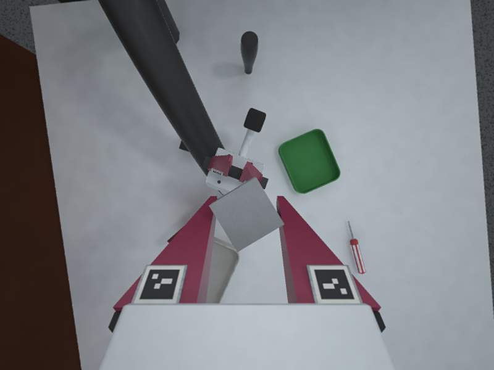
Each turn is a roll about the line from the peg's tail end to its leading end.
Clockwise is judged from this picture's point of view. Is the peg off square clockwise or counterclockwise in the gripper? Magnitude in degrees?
counterclockwise, 31 degrees
